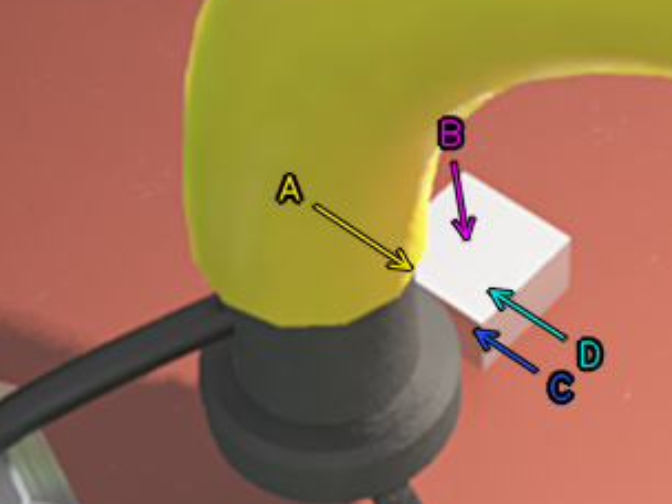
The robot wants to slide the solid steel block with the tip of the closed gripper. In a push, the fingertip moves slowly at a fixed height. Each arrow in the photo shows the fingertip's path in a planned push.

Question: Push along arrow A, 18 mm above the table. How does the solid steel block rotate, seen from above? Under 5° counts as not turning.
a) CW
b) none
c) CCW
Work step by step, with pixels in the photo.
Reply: The push goes from (315, 206) to (409, 267).
In the photo, it goes mostly right.
The center of mass is at (473, 270).
The push's line passes below the center of mass.
Pushing right, below the center of mass, turns it counterclockwise.
Answer: c
